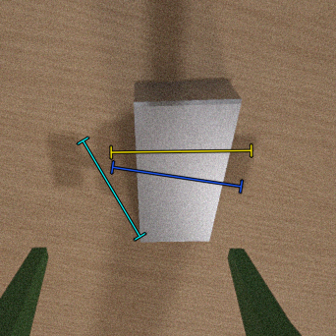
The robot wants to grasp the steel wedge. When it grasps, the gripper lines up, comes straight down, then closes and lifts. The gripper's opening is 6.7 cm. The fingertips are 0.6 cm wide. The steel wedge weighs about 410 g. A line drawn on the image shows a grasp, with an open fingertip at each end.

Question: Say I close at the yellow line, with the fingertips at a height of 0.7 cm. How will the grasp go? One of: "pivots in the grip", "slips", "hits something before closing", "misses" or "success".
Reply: success
